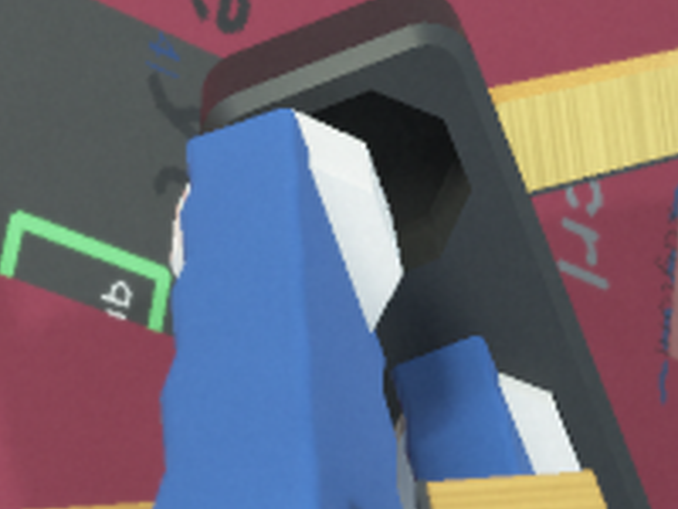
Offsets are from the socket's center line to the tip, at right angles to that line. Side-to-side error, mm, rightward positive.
-7.8 mm
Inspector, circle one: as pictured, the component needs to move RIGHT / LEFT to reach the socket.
Right
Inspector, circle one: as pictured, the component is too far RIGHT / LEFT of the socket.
Left
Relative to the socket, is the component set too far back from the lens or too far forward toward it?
Too far forward toward the lens, 2.7 mm.
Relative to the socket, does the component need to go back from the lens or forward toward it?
Back from the lens, 2.7 mm.
